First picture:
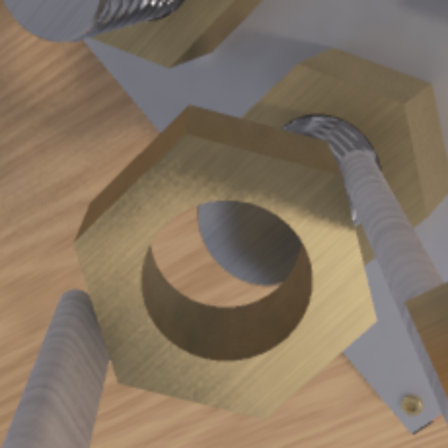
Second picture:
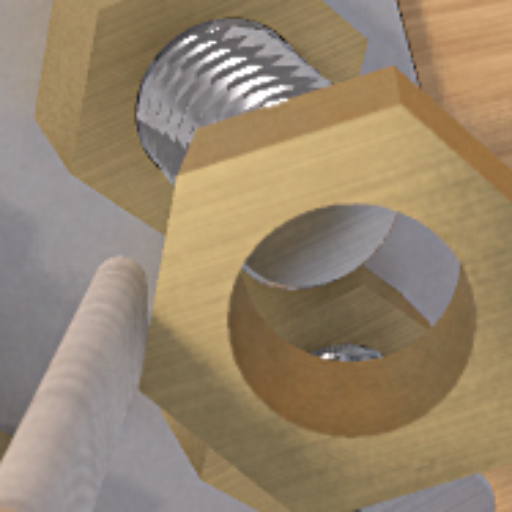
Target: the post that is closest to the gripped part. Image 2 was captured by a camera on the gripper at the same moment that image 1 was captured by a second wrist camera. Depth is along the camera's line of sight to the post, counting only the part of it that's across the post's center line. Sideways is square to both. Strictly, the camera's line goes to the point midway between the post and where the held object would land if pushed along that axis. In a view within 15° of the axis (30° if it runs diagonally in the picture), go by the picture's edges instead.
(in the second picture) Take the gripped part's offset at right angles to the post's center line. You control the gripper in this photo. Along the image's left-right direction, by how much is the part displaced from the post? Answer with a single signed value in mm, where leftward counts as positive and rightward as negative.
+2 mm
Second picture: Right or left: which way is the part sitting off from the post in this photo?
left
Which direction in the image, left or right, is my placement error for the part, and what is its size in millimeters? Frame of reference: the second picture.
Left, 2 mm
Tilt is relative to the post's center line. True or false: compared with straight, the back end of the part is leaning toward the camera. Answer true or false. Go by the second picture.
true
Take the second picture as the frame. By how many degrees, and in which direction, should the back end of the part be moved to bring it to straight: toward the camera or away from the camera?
23°, away from the camera
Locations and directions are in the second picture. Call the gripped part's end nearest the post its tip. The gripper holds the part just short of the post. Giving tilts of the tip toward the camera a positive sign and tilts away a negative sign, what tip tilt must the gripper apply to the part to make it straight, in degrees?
+23°
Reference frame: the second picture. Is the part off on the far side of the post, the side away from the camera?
Yes
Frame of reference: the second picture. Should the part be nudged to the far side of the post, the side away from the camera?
No
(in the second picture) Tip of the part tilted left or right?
Right
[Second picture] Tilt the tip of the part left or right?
Left
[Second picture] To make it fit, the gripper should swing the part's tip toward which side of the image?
Left
